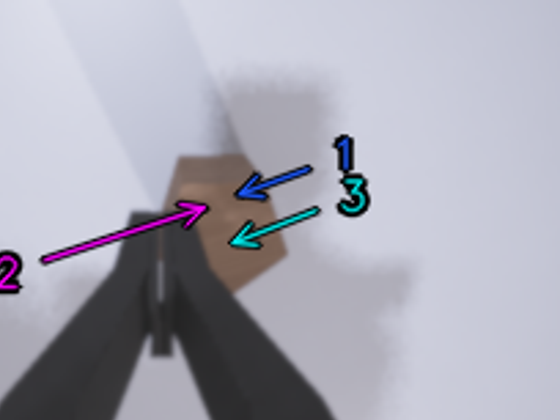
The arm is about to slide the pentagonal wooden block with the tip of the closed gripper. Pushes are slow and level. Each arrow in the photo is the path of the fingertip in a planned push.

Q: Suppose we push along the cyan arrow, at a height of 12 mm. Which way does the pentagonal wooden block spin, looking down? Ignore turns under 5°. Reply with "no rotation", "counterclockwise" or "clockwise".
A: clockwise
